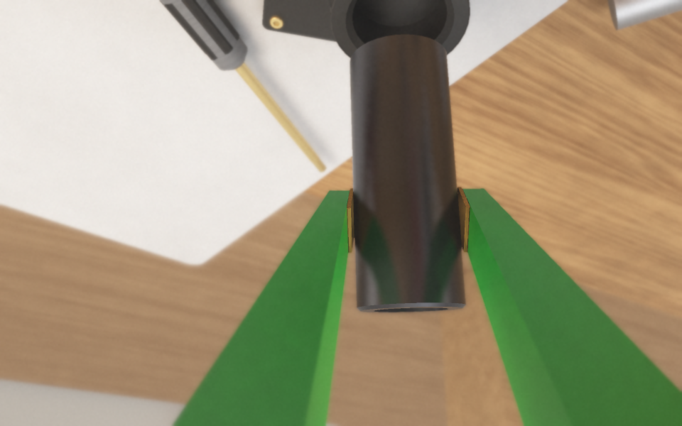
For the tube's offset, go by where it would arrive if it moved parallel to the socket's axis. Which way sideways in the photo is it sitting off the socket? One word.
left
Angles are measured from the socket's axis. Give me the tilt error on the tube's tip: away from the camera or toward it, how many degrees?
Toward the camera, 18°
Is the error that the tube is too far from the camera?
Yes
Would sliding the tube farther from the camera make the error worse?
Yes
